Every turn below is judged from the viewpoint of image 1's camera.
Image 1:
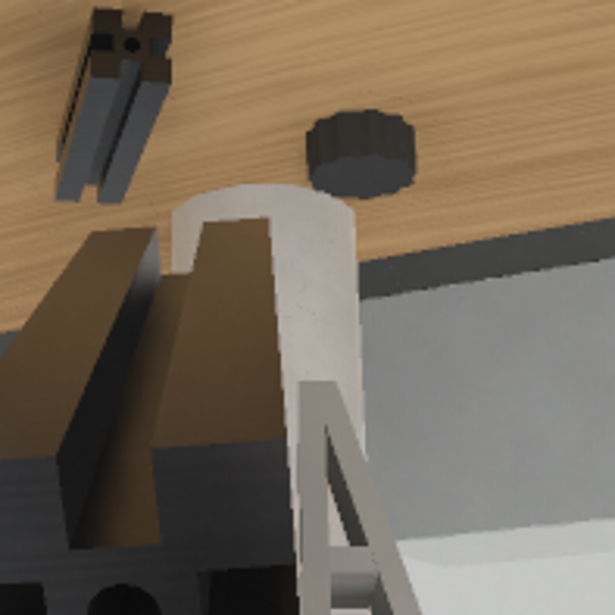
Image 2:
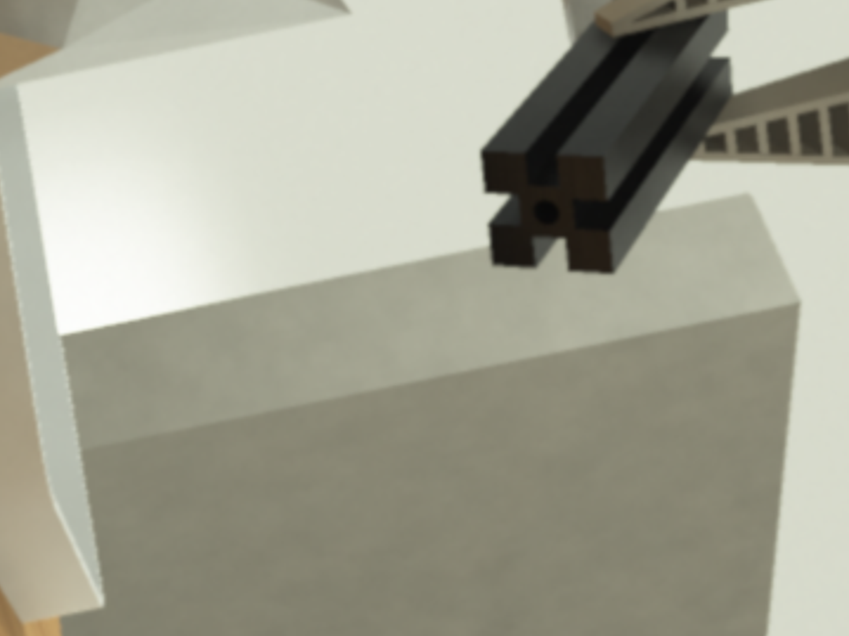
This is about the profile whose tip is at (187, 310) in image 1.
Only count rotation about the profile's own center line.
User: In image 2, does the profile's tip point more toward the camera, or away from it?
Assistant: toward
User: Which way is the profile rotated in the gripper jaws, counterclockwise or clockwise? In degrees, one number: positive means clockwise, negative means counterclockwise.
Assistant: -3
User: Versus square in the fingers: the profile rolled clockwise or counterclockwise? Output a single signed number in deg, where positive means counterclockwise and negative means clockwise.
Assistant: 3
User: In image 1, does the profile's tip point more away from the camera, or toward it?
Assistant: away
